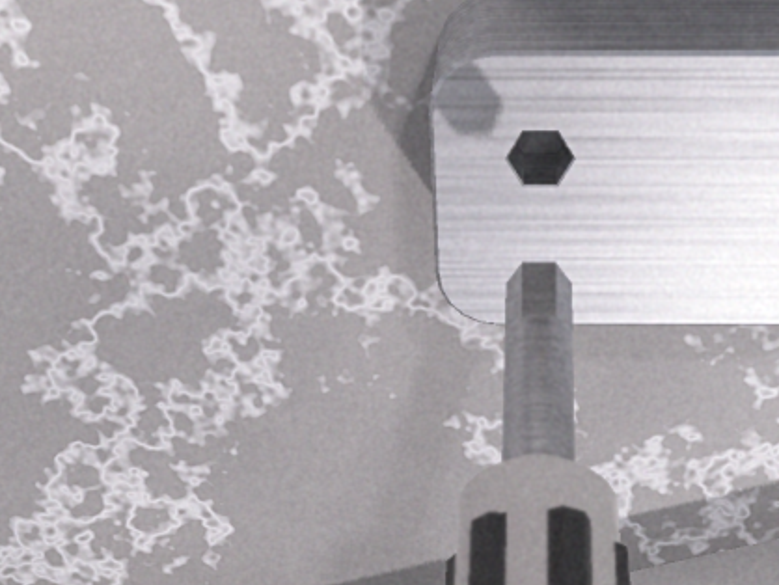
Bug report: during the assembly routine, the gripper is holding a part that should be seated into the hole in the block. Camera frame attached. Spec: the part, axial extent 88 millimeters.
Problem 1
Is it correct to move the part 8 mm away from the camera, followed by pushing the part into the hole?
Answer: Not yet. That move goes the wrong way. Tilt the part's rear end 13.9° toward the camera, pivoting on its tip. Move the part 8 mm toward the camera. Then slide it straight in.
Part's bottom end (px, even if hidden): [539, 280]
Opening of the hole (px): [540, 159]
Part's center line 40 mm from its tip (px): [538, 537]
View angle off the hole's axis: 24.4°
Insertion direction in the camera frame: [0.00, -0.55, 0.83]
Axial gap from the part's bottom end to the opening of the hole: 19 mm
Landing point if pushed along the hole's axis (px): [538, 213]
